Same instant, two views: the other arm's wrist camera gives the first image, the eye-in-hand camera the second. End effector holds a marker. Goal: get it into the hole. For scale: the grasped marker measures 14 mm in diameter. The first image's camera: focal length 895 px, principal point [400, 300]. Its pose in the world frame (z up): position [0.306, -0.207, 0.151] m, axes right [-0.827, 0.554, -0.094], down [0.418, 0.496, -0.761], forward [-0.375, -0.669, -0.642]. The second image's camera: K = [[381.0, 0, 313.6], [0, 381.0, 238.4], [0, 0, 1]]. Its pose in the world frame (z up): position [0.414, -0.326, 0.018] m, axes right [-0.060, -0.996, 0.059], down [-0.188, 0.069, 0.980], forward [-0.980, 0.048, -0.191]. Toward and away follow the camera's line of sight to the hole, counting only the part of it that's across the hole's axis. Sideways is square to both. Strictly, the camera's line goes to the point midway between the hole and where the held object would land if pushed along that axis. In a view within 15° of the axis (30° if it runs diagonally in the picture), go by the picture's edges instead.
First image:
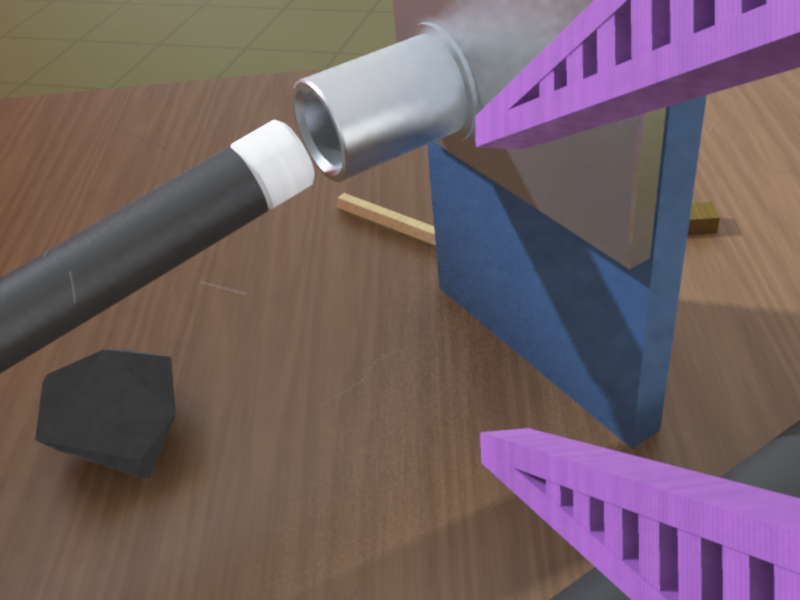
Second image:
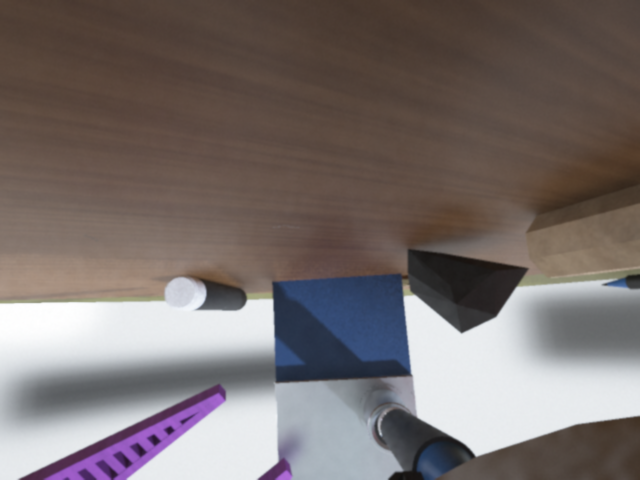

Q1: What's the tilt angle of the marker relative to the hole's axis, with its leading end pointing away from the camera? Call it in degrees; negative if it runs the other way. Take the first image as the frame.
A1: -4.5

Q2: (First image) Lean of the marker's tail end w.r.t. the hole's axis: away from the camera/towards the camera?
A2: Away
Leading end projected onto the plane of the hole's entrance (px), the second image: [393, 422]
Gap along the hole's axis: 4.7 mm
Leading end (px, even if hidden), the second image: [395, 425]

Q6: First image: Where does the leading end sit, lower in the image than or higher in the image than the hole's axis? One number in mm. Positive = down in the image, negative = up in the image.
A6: 1.6

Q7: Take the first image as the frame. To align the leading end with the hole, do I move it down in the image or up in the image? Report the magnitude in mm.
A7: 1.6 mm up
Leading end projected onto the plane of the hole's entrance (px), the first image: [317, 141]
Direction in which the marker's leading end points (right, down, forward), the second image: [0.07, 0.34, 0.94]
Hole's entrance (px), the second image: [392, 428]
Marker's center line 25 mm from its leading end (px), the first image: [182, 217]
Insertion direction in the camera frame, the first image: [0.83, -0.42, 0.37]

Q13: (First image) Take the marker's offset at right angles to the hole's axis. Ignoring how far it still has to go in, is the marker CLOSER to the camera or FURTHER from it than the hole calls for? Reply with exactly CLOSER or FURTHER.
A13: FURTHER

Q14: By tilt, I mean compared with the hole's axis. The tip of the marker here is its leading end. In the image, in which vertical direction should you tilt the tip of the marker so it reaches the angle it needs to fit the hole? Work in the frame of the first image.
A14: Down

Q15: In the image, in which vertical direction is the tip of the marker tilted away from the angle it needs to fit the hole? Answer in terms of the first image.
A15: Up
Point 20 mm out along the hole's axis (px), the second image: [400, 444]
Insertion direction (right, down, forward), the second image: [0.06, 0.19, 0.98]
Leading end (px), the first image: [296, 150]
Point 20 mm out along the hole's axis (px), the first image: [222, 170]
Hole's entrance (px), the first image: [317, 132]
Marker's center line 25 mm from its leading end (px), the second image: [404, 434]

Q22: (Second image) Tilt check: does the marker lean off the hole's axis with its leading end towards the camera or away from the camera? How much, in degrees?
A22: 8.5° away
